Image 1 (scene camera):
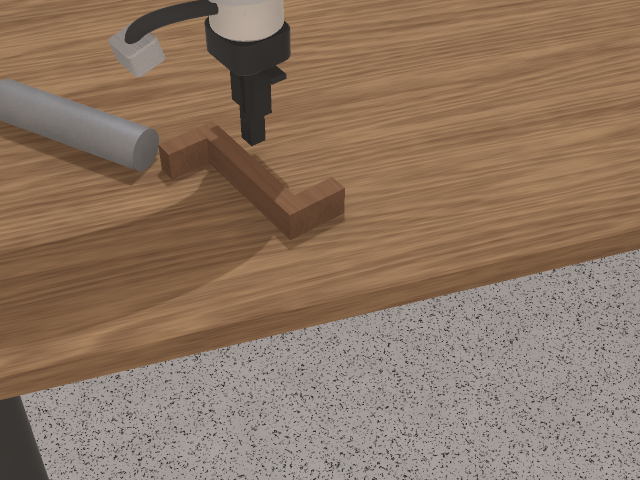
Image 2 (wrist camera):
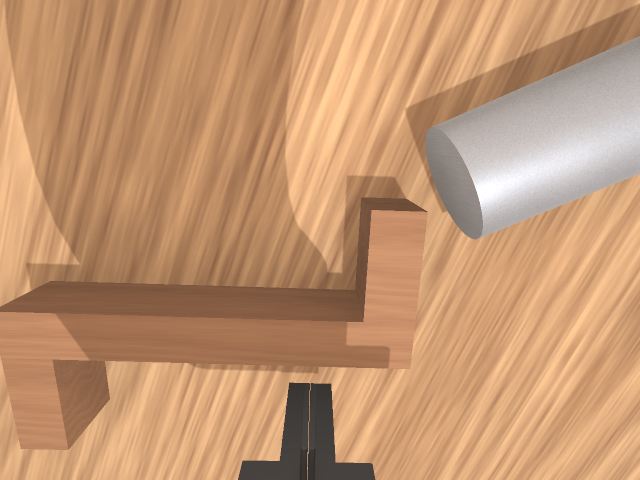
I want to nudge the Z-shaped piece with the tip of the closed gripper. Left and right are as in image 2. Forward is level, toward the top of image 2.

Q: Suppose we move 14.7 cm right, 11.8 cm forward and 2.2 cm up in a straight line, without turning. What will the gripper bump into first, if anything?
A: The Z-shaped piece
